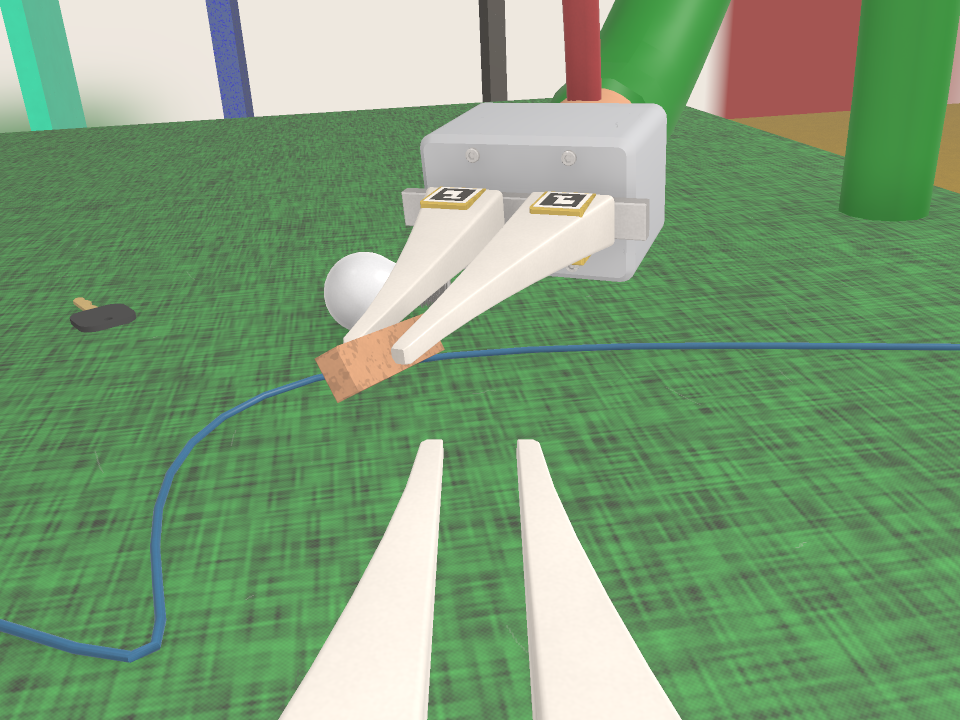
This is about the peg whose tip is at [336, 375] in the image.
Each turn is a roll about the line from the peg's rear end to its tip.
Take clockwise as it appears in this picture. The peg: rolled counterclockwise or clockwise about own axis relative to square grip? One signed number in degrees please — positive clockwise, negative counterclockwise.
-31

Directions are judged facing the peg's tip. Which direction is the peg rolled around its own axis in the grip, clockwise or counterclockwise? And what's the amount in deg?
31° counterclockwise

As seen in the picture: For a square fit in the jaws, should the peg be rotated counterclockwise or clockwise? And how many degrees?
31° clockwise
